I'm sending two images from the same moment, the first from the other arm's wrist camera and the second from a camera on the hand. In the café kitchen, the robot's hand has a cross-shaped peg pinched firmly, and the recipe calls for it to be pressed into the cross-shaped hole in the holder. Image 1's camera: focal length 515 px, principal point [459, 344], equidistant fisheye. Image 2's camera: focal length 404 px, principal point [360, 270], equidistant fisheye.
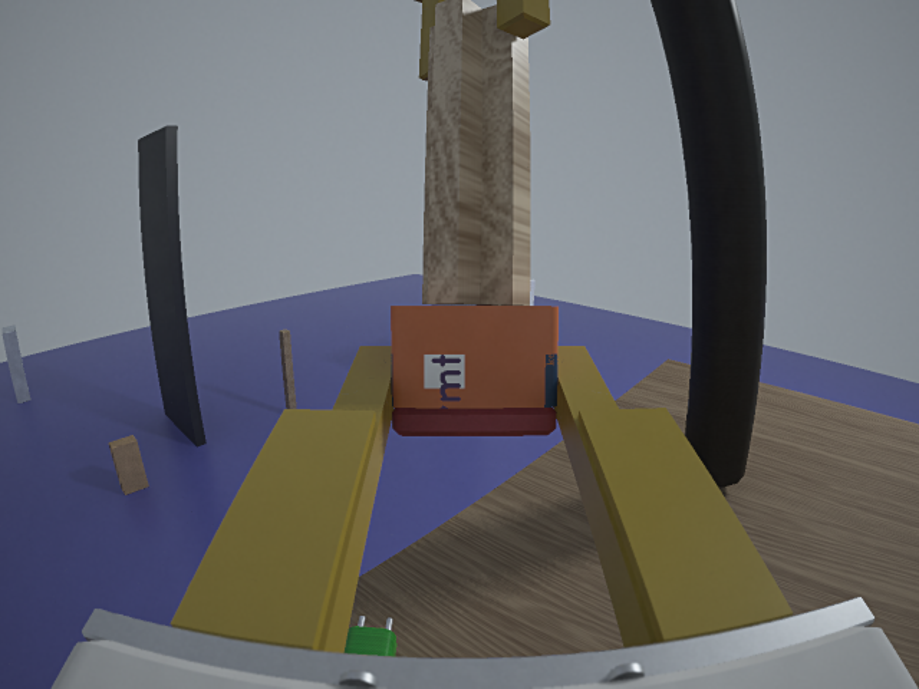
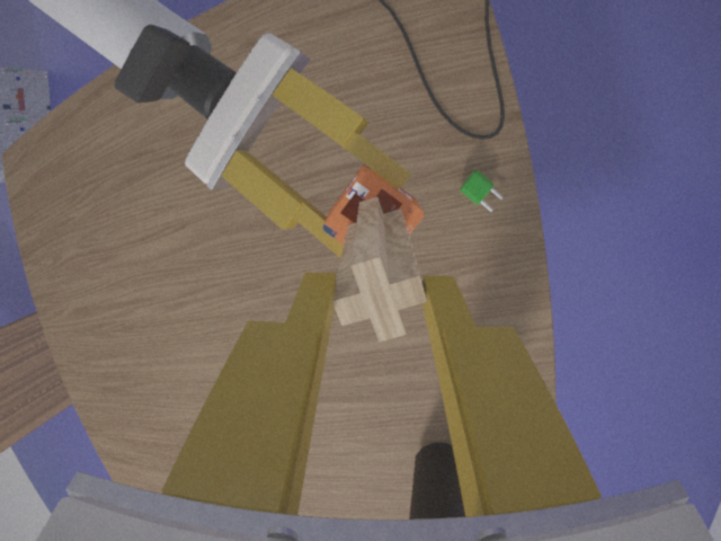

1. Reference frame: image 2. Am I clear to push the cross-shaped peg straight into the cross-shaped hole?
No. Turn the cross-shaped peg 35.4 degrees counterclockwise, as seen from its tail end. Move the cross-shaped peg 2 mm left and 3 mm closer to the camera. Then guide it straight in.
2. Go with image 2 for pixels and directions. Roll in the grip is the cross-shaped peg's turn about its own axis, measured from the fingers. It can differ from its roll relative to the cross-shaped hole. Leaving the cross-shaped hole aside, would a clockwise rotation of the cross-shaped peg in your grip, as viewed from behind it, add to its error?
No
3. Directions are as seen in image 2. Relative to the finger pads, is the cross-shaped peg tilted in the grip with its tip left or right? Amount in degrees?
0.0 degrees
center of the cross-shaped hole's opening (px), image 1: [473, 306]
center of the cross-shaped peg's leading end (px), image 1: [474, 304]
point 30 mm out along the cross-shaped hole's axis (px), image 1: [472, 213]
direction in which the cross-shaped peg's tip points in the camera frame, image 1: [-0.02, 1.00, 0.06]
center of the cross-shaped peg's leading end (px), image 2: [377, 225]
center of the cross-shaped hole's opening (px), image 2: [373, 221]
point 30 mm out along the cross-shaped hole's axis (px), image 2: [373, 235]
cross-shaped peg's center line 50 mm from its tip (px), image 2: [378, 252]
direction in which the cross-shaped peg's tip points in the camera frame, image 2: [0.03, -0.38, 0.92]
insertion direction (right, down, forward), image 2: [0.02, -0.37, 0.93]
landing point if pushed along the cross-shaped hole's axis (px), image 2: [377, 225]
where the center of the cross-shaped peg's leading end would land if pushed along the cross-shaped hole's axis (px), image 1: [474, 306]
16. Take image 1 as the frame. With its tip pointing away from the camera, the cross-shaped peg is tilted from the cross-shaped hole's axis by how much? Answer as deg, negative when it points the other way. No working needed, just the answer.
0.0
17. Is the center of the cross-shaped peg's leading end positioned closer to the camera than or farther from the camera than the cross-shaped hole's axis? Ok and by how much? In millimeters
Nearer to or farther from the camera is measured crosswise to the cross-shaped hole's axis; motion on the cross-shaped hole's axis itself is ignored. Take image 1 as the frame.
farther, 4 mm
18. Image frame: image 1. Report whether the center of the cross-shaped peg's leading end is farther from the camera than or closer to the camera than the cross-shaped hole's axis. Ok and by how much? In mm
farther, 4 mm
